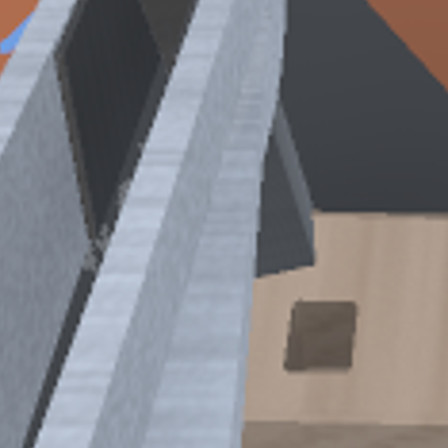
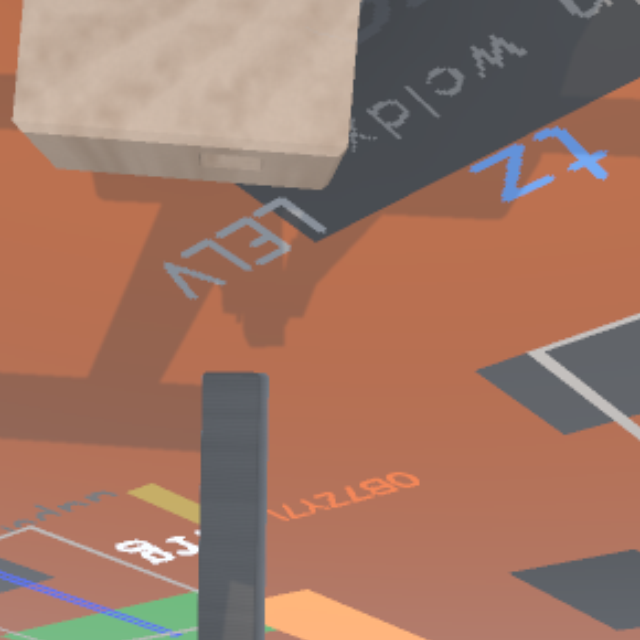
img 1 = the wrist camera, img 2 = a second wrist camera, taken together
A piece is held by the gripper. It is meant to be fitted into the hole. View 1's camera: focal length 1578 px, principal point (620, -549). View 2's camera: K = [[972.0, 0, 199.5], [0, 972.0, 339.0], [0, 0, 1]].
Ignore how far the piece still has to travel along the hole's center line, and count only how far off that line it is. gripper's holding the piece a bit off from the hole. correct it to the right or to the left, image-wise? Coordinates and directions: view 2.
to the left
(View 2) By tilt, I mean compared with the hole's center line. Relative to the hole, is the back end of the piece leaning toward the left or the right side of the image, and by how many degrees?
Toward the right side, 4 degrees
